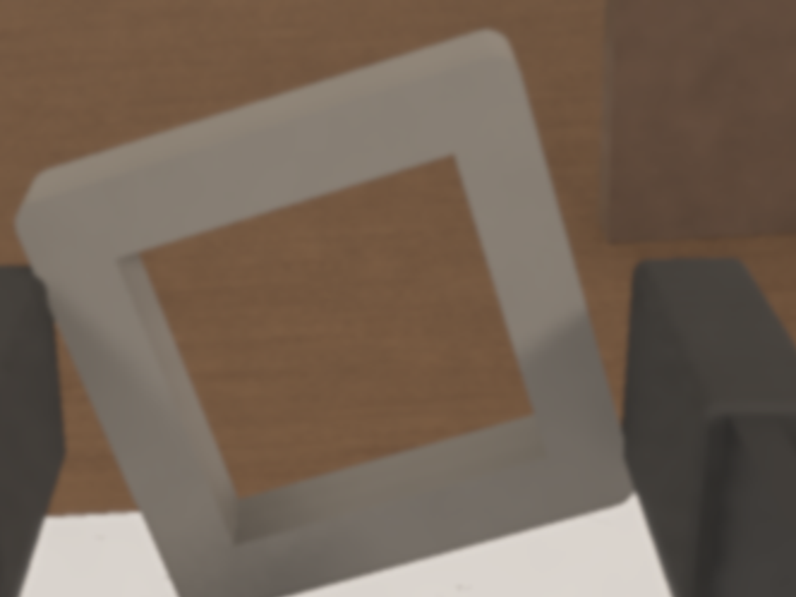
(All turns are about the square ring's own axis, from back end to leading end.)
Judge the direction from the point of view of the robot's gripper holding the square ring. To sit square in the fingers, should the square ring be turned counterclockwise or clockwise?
Clockwise
